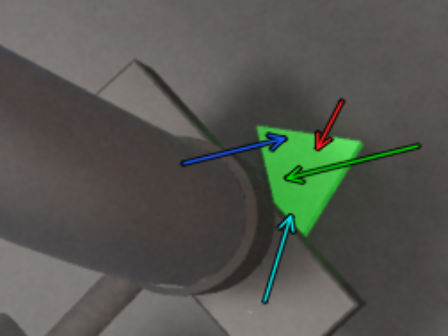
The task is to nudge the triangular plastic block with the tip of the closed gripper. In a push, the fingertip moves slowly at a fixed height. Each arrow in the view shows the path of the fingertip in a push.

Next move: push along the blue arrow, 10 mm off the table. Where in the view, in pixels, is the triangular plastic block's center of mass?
[303, 176]

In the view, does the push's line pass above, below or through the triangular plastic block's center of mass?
Above it

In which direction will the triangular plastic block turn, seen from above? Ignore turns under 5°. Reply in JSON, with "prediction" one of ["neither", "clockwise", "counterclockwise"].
{"prediction": "clockwise"}
